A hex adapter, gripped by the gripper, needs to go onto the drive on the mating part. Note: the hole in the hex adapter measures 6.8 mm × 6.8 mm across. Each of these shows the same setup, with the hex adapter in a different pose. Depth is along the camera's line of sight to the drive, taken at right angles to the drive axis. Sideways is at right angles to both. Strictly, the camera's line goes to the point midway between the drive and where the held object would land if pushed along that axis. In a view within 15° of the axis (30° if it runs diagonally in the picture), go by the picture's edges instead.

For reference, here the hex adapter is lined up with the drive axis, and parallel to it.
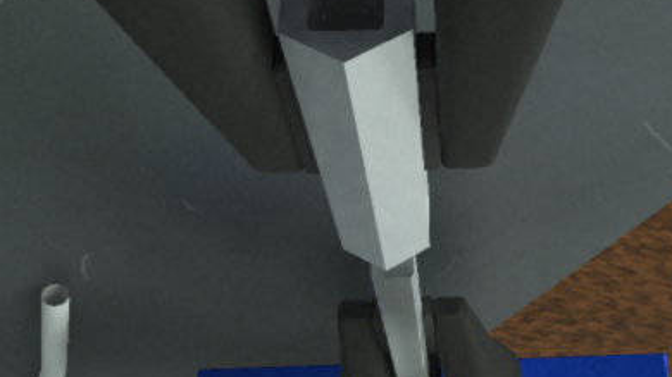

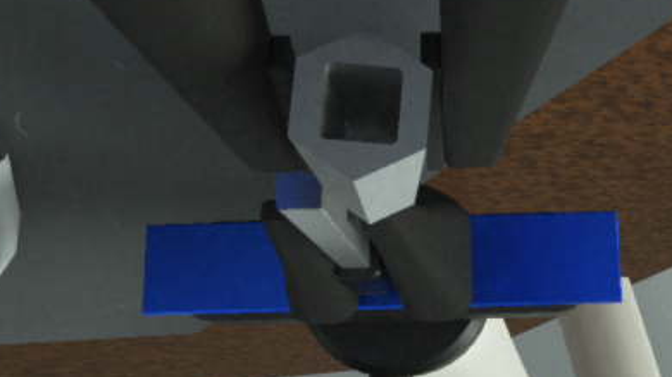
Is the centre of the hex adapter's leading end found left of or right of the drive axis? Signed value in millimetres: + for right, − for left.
11
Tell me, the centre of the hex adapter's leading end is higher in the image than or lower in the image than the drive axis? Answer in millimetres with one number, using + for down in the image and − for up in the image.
-1
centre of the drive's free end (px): (299, 187)

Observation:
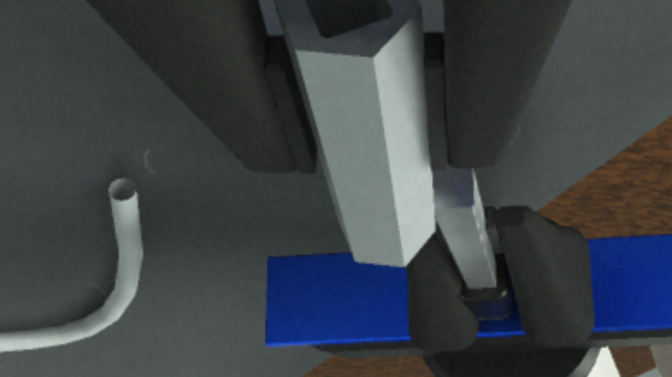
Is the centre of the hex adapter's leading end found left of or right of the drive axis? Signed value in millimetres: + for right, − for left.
-11
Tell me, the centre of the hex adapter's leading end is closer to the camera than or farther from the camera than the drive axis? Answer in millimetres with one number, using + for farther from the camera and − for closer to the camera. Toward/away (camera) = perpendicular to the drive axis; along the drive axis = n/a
-1
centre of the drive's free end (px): (451, 186)

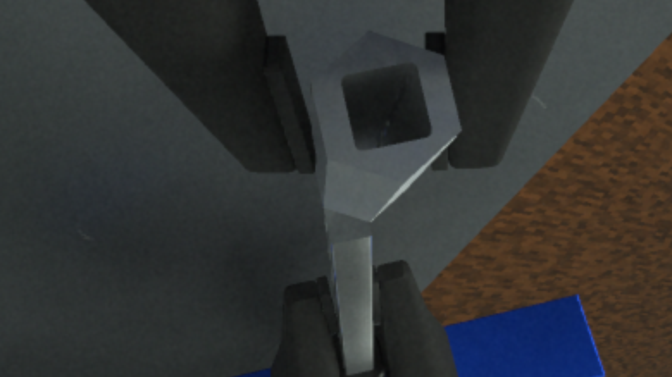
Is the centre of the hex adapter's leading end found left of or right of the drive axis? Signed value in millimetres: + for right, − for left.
2
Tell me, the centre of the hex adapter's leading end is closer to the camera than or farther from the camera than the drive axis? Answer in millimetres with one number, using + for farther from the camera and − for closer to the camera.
0
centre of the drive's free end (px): (347, 222)

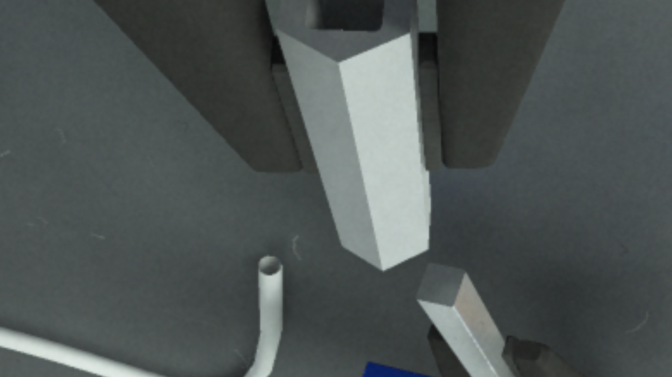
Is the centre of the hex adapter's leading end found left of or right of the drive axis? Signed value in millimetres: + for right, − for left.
-3
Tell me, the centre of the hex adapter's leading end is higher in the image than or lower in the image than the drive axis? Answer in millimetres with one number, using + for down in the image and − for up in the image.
-1
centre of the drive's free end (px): (440, 284)

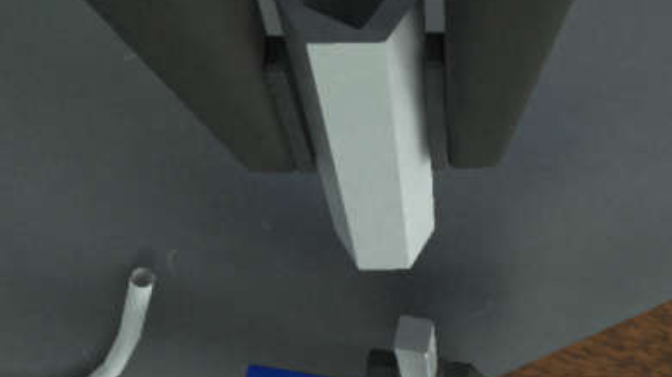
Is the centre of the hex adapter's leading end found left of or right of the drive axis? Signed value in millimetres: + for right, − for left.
-2
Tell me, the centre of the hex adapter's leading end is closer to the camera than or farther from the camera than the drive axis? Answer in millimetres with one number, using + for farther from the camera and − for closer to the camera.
1
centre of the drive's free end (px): (413, 334)

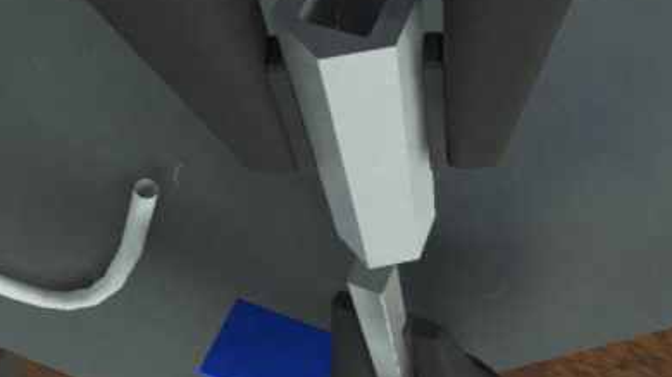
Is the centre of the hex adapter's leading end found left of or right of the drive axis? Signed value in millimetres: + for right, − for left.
4
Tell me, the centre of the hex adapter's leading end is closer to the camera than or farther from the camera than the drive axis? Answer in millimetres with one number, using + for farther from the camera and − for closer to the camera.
-3
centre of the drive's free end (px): (371, 271)
